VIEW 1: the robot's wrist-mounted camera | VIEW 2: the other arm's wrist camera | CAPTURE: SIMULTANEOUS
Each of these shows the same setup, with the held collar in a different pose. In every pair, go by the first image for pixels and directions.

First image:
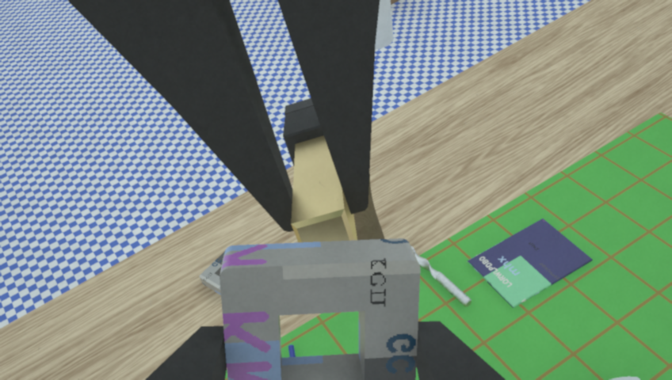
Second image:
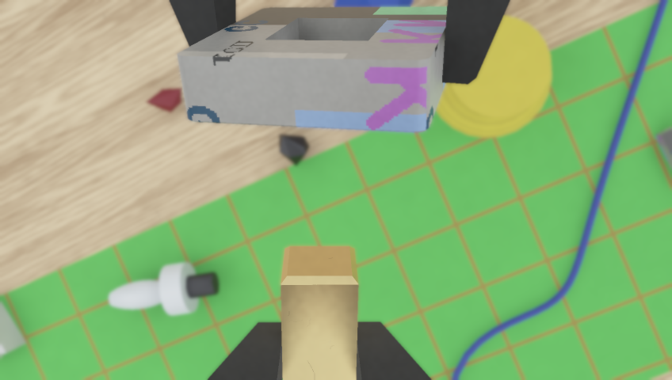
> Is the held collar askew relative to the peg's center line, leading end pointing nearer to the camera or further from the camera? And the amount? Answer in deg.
further, 5°
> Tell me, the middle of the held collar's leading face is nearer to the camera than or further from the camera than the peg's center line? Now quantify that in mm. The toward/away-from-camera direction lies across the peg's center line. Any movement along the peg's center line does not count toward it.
further, 0.3 mm
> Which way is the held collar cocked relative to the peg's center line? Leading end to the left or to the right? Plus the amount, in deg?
left, 2°
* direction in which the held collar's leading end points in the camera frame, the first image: [-0.08, -0.34, 0.94]

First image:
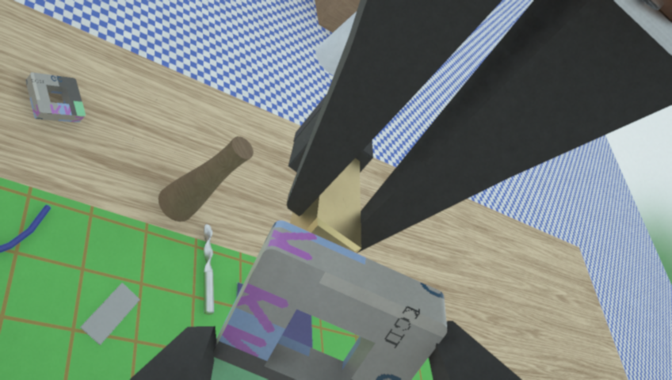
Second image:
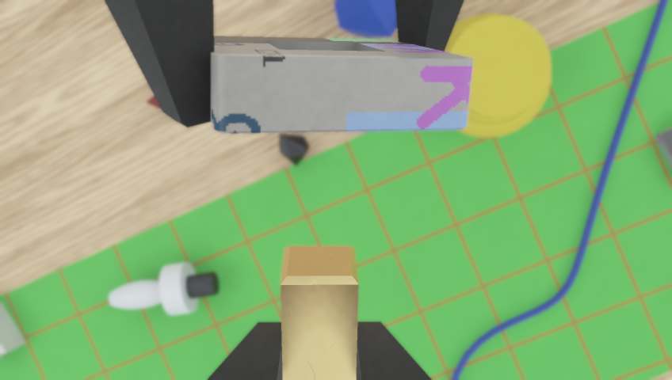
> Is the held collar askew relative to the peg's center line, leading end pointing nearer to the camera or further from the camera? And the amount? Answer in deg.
nearer, 3°
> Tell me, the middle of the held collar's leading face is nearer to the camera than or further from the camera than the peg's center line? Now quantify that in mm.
nearer, 2.2 mm
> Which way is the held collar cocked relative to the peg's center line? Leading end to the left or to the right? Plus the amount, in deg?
right, 4°
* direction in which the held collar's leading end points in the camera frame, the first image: [0.10, -0.47, 0.88]

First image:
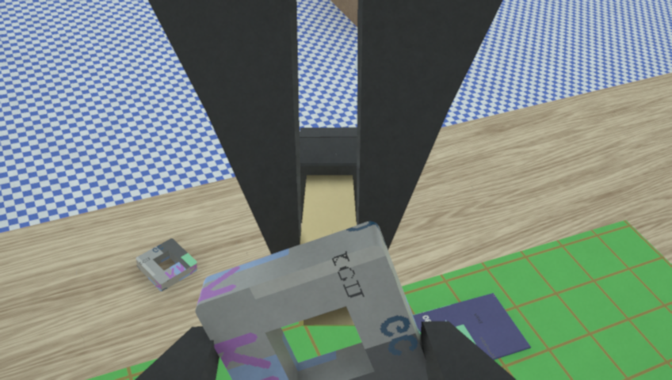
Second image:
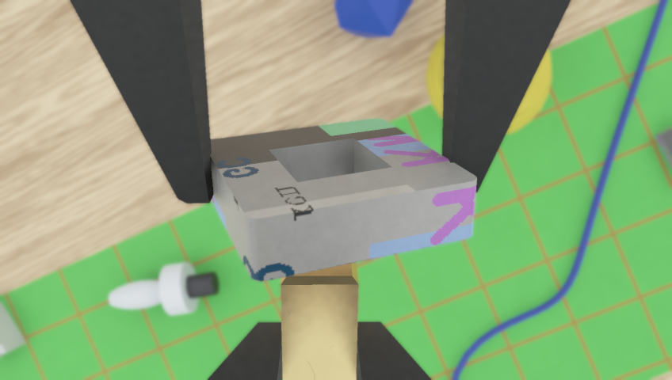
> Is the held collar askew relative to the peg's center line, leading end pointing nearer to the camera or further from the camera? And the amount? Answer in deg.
further, 1°
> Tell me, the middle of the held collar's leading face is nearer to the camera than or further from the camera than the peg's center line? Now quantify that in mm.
nearer, 3.2 mm
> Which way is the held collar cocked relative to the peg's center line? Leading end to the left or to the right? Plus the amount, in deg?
left, 2°
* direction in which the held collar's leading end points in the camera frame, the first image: [-0.03, -0.39, 0.92]

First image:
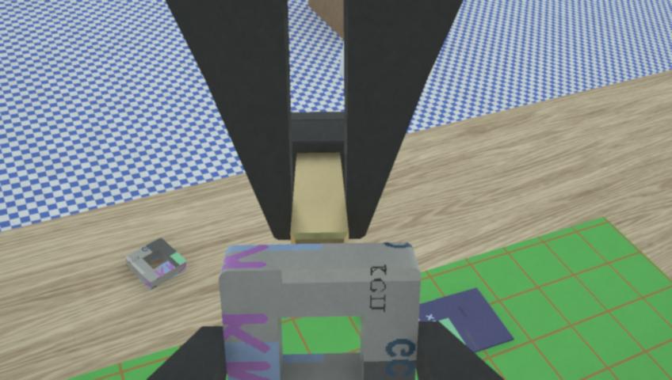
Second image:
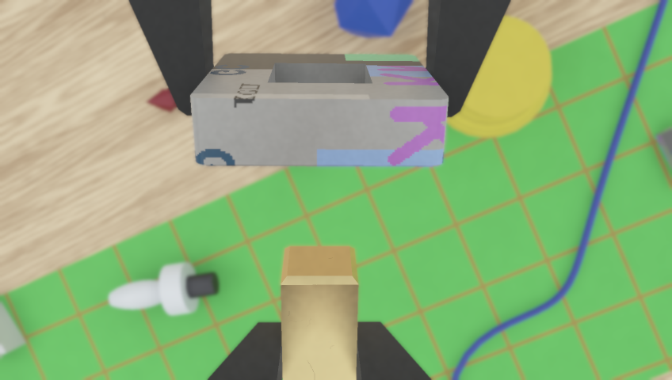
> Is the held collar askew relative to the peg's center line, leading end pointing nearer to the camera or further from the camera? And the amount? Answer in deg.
0°
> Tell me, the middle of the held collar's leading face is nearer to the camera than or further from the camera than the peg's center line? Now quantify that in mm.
0.0 mm
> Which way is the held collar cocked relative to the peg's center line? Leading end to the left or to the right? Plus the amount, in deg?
0°
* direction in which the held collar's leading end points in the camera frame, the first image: [-0.03, -0.39, 0.92]
